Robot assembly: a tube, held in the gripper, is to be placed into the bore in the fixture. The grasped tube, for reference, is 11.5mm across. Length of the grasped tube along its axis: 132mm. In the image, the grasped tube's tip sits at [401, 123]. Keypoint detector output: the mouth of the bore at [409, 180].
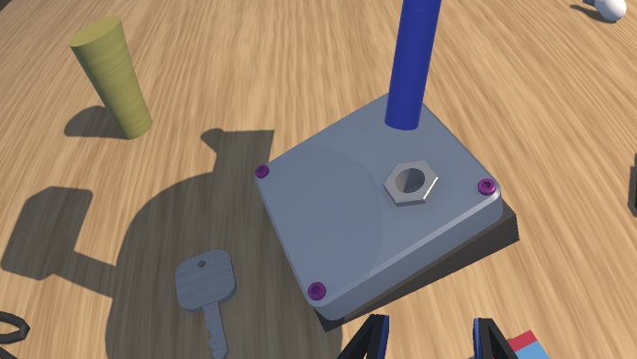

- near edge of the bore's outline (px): [414, 191]
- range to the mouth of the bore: 18.0 cm
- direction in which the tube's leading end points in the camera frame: [-0.17, 0.81, 0.56]
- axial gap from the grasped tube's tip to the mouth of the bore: 30.5 mm
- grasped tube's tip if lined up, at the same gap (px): [389, 126]
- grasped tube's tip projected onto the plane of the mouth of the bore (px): [420, 177]
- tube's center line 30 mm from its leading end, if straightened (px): [376, 53]

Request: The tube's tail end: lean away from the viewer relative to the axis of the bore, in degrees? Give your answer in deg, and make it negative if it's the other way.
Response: 18.3

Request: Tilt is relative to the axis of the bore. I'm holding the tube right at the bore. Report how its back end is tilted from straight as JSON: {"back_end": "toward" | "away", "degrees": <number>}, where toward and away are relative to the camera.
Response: {"back_end": "away", "degrees": 18.3}

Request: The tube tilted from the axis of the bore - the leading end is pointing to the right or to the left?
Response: left

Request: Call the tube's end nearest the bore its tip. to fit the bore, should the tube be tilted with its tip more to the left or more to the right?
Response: right
